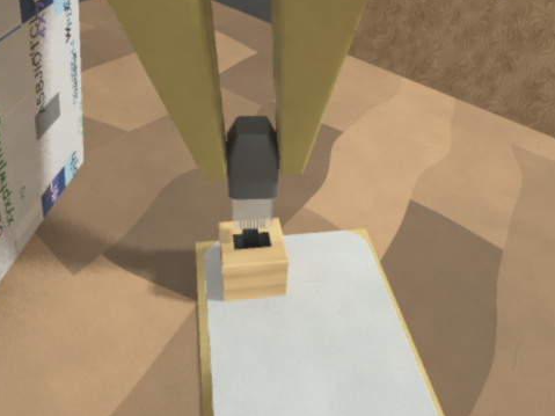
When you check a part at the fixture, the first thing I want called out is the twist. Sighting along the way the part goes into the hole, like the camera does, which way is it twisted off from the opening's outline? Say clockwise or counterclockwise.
clockwise
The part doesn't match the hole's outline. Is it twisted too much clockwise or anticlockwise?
clockwise
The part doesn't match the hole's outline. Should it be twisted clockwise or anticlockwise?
anticlockwise
